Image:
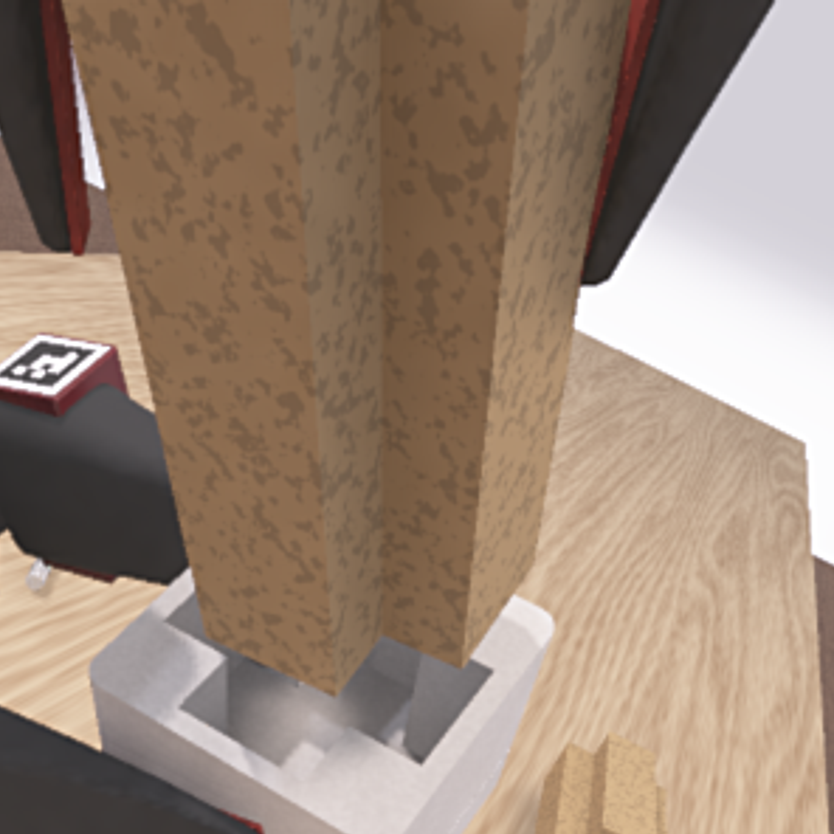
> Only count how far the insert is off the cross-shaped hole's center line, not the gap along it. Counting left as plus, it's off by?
-2.0 mm
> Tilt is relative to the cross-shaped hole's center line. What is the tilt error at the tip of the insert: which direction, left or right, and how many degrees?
Right, 6.7°
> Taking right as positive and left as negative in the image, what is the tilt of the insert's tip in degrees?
6.7°
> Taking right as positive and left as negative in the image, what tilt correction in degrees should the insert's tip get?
-6.7°
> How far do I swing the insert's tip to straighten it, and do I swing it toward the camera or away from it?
3.3°, toward the camera
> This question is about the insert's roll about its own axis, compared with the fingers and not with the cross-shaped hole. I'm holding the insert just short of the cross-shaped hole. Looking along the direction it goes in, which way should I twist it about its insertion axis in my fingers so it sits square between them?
Counterclockwise
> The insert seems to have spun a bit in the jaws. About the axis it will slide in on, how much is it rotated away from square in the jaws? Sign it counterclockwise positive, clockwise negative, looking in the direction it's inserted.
-30.8°
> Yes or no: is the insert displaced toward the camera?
No
